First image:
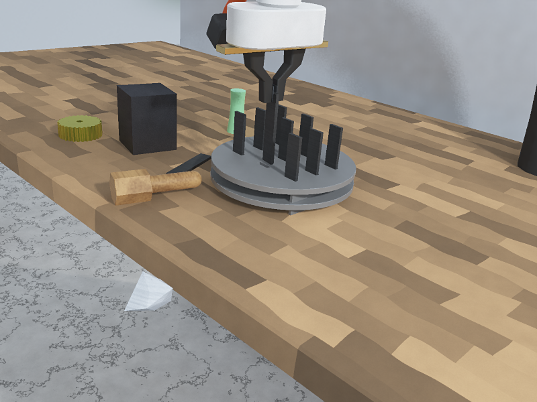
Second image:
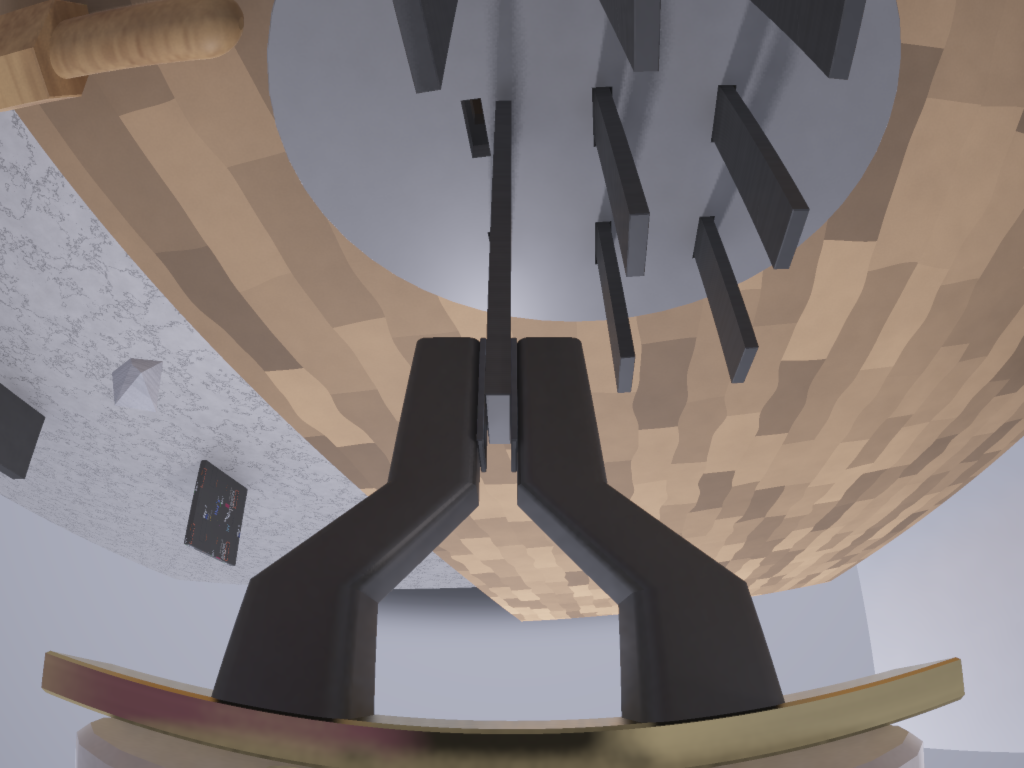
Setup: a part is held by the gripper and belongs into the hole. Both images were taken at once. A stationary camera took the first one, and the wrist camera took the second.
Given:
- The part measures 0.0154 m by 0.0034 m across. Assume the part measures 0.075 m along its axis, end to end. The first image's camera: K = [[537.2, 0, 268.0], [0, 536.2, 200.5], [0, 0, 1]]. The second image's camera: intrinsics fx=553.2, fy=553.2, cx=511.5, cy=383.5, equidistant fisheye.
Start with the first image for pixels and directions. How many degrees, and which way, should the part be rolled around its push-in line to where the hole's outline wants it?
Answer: 7° counterclockwise.
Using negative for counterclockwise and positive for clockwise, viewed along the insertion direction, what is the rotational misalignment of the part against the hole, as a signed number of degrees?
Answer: +7°
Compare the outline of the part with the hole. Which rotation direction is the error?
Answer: Clockwise
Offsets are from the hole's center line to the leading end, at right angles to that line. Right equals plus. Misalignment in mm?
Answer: 4.5 mm
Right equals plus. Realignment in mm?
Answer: -4.5 mm
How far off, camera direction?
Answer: 4.7 mm too far from the camera.
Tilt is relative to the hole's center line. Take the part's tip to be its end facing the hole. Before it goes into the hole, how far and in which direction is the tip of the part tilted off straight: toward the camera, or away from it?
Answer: 2° away from the camera
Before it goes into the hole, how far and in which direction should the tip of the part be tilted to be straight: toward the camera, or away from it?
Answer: 2° toward the camera
